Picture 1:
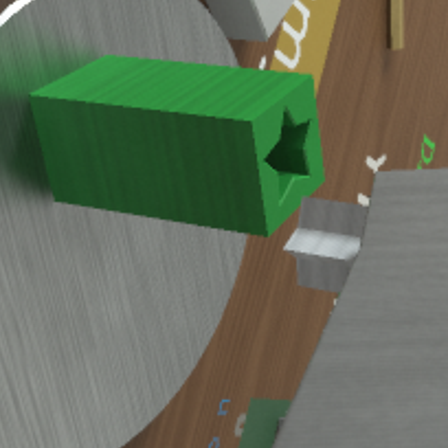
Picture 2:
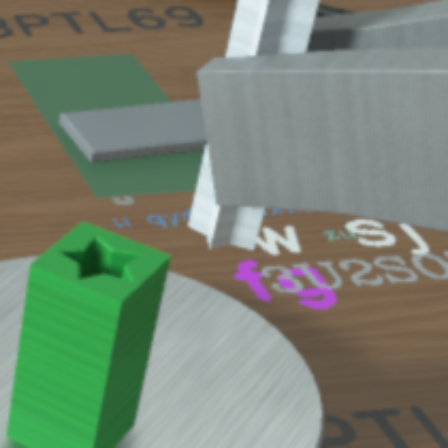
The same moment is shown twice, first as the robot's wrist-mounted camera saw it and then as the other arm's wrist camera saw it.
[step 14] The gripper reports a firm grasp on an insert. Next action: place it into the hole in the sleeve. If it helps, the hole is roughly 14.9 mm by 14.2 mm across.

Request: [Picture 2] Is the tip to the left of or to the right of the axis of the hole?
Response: right
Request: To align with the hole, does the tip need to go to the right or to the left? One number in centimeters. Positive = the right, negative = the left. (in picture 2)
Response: -2.0
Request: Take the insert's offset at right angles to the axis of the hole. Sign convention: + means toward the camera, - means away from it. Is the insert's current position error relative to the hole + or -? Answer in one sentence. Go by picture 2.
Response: The error is +.
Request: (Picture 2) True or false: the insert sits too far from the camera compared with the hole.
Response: False
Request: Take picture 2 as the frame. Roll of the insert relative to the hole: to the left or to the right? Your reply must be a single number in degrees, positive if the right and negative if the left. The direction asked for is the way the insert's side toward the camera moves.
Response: 0
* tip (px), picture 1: (307, 237)
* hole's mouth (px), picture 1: (291, 153)
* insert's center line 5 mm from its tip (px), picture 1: (341, 243)
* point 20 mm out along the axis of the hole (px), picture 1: (408, 168)
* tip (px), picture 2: (225, 232)
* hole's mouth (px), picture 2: (101, 259)
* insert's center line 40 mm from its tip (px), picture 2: (279, 9)
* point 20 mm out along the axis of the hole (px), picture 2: (118, 164)
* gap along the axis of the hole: 1.4 cm
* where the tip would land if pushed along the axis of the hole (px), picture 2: (208, 302)
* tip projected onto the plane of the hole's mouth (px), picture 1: (214, 222)
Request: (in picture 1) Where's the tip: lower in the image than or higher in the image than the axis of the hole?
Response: lower
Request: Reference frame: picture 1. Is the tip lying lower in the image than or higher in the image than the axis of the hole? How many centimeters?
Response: lower, 1.2 cm
